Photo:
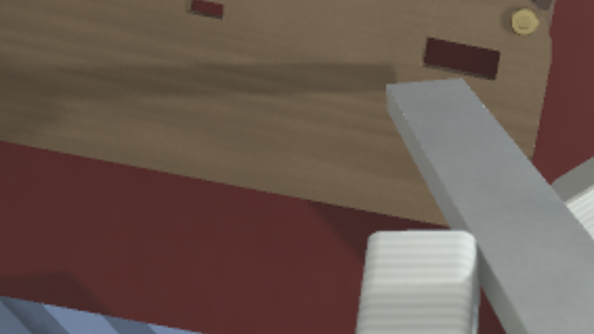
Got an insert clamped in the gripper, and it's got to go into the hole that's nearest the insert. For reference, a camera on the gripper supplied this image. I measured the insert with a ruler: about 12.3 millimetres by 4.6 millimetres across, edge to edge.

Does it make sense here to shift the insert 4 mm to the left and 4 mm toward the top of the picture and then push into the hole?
Not yet. That move goes the wrong way. Tilt the insert's rear end 20° to the left and 5° toward the top of the picture, pivoting on its leading end. Twist it 11° clockwise, as seen from its rear end. Shift the insert 4 mm to the right and 4 mm toward the top of the picture. Then slide it straight in.
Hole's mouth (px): (460, 59)
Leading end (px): (425, 95)
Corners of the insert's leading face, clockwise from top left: (386, 84), (462, 78), (463, 105), (387, 112)
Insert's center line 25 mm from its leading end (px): (460, 147)
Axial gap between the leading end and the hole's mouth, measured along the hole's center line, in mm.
Unclear when looking along the axis: about 6 to 25 mm. A look from the side would settle it.
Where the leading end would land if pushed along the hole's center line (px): (435, 81)
